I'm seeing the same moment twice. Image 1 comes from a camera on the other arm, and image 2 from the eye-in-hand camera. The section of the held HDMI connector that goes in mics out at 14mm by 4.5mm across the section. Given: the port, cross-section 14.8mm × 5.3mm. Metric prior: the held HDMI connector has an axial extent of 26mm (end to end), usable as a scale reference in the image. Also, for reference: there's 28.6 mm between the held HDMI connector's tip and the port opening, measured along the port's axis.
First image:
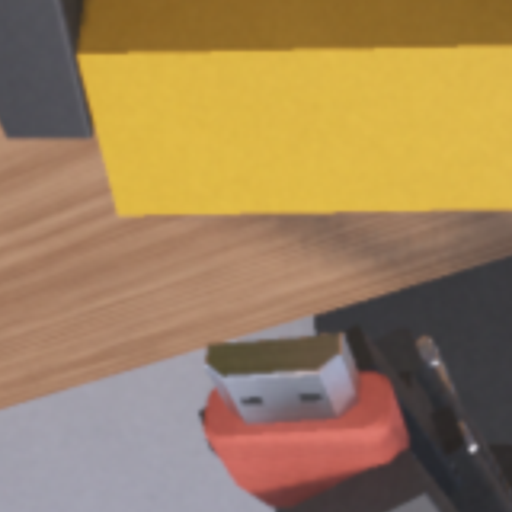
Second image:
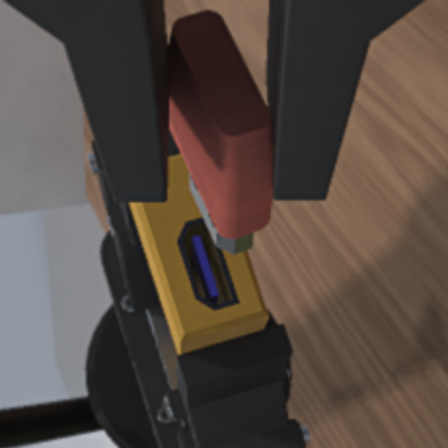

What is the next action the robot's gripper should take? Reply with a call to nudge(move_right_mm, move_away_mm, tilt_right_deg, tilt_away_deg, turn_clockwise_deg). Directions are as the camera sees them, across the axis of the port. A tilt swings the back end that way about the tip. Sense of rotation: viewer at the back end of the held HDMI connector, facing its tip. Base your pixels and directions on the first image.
nudge(2.5, -0.2, -12, 0, 4)
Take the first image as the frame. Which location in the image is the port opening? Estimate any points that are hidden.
(279, 138)
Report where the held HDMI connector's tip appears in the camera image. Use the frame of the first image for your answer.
(271, 356)
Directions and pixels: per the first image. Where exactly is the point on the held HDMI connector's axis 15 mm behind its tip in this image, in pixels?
(308, 433)
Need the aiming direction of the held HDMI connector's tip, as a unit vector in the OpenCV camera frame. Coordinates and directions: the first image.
[-0.22, -0.41, -0.89]
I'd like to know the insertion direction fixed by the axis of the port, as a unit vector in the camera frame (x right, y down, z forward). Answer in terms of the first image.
[-0.02, -0.44, -0.90]
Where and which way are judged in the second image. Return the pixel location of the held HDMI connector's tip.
(218, 213)
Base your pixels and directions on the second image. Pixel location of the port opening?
(205, 264)
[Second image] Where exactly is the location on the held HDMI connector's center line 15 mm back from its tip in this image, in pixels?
(219, 141)
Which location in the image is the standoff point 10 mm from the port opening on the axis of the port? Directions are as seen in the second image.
(207, 244)
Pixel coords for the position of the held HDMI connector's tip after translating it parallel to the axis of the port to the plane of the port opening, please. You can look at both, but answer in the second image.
(210, 278)
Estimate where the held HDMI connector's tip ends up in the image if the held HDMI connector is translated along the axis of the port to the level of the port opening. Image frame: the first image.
(246, 139)
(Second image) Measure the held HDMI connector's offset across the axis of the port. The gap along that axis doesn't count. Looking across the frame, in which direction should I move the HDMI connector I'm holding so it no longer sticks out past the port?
To the left.
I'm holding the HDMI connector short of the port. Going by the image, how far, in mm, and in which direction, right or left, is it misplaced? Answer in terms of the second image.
1.0 mm, right
